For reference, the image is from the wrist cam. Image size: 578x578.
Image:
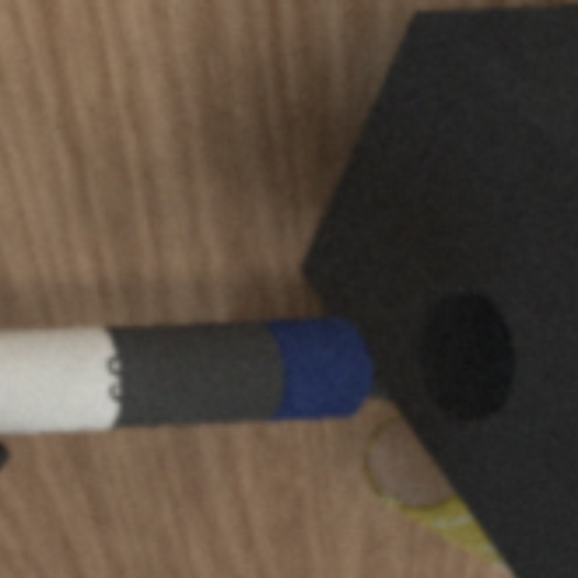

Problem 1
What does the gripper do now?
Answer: It's lined up and straight, so slide it straight in.
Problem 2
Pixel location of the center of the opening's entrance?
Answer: [463, 355]
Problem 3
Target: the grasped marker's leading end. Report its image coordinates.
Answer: [345, 367]
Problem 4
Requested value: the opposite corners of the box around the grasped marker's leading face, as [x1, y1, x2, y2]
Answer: [320, 324, 372, 410]
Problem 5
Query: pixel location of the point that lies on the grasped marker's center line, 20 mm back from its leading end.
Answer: [189, 373]
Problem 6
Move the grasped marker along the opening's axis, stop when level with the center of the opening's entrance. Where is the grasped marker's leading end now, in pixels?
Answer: [467, 361]
